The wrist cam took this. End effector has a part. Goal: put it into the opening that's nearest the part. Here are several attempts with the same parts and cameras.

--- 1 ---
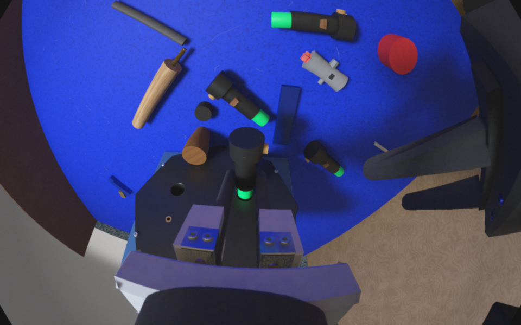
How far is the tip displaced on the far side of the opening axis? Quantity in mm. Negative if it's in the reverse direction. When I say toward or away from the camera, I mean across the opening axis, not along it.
0.2
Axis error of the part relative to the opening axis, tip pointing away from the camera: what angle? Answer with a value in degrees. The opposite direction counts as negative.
0
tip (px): x=245, y=193
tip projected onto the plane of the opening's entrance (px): x=245, y=194

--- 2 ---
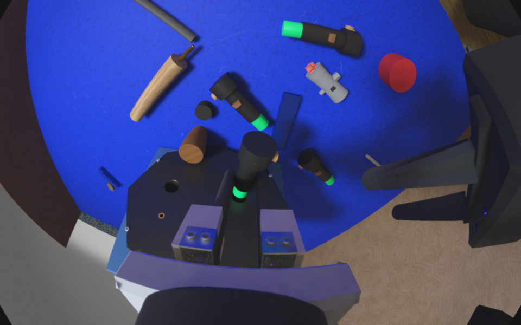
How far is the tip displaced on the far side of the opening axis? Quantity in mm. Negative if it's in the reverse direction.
2.1
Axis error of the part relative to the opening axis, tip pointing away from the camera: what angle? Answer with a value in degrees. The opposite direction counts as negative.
5
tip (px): x=240, y=191
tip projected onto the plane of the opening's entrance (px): x=239, y=194

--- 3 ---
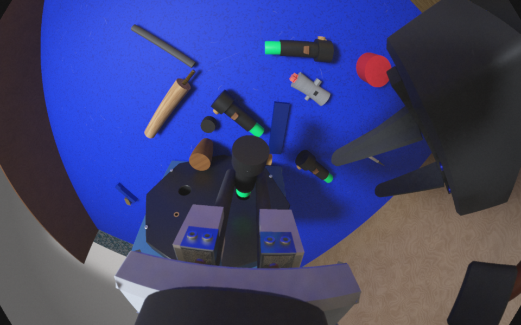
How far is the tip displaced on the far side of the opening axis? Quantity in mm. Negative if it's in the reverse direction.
-17.3
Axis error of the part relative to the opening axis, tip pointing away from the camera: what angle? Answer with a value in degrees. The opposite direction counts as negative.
17
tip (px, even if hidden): x=243, y=190
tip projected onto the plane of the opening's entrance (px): x=243, y=204
